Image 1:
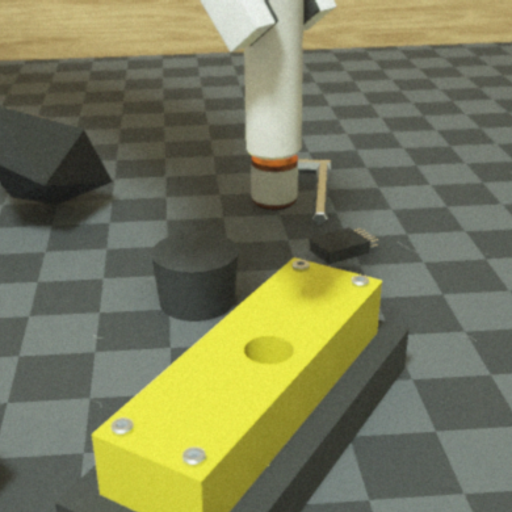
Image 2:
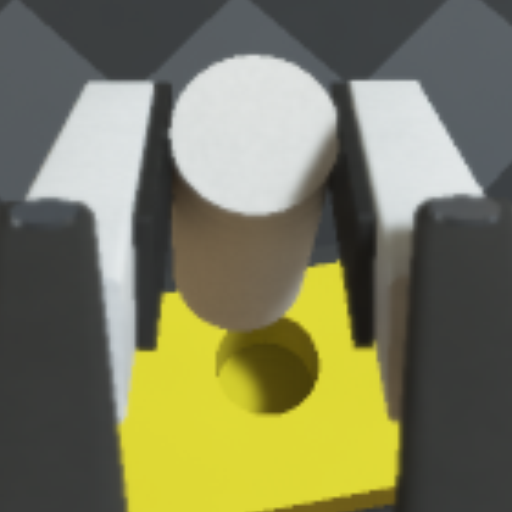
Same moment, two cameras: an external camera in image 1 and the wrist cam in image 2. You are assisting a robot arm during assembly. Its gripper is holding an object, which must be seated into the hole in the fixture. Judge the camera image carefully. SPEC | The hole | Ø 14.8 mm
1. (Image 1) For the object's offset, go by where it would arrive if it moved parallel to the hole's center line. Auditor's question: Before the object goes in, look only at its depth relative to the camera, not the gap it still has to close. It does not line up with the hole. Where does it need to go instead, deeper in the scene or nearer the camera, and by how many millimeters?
Nearer the camera, 4.9 mm
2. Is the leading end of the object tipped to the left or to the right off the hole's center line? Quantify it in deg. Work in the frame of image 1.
Right, 1°
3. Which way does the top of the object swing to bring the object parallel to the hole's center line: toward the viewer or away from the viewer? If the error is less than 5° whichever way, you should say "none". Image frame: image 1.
none
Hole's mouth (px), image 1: [268, 349]
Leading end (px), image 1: [273, 150]
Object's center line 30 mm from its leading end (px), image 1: [273, 30]
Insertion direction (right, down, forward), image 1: [0.02, 0.85, 0.53]
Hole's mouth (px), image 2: [267, 364]
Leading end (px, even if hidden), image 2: [238, 269]
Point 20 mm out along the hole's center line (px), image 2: [270, 330]
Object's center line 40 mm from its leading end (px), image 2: [254, 139]
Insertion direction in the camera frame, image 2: [0.01, 0.32, 0.95]
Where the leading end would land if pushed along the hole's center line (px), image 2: [237, 382]
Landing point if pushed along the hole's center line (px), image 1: [271, 340]
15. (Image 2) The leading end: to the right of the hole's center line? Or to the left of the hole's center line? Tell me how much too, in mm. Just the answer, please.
Left, 4.2 mm
